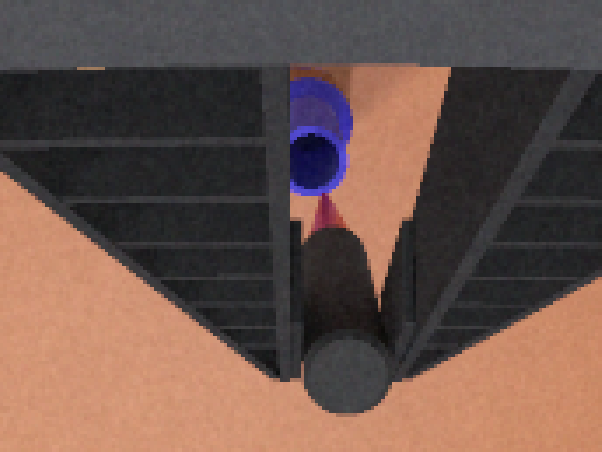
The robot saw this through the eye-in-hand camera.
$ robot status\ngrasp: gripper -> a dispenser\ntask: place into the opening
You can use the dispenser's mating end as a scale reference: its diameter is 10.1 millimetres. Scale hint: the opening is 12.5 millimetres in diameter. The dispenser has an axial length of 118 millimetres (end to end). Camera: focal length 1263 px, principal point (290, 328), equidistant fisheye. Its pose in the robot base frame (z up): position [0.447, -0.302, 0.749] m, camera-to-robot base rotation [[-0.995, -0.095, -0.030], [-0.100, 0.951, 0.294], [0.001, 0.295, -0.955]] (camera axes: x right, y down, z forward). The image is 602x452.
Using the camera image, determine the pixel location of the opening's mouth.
(311, 161)

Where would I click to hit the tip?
(324, 197)

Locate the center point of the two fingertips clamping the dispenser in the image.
(341, 337)

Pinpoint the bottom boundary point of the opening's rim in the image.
(311, 189)

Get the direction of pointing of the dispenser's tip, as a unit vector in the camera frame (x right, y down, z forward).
[0.00, -0.30, 0.96]

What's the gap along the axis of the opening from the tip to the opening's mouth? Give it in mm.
Hard to tell from nearly end-on: probably 0 to 13 mm. A look from the side would help.

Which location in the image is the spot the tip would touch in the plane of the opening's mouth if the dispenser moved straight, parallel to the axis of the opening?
(324, 192)

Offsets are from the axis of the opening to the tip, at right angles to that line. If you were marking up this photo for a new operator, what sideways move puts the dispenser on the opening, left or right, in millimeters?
Left, 3 mm

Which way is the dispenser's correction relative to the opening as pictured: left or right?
Left

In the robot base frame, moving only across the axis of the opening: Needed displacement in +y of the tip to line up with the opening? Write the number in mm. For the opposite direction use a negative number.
-7

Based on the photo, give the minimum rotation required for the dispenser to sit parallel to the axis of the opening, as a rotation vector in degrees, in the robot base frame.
[0, 0, 0]

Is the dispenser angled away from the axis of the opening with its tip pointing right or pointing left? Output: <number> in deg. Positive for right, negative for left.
0

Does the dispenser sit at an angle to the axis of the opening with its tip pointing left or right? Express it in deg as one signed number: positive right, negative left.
0

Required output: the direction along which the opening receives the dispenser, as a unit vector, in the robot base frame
[0.00, 0.00, -1.00]

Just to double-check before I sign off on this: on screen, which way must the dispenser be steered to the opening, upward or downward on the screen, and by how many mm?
Upward, 7 mm

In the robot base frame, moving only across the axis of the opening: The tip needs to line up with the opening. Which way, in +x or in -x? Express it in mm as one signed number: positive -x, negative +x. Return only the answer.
-3

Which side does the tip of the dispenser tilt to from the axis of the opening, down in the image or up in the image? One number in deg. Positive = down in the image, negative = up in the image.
0

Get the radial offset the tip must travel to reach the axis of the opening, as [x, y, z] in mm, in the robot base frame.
[3.5, -6.8, 0.0]
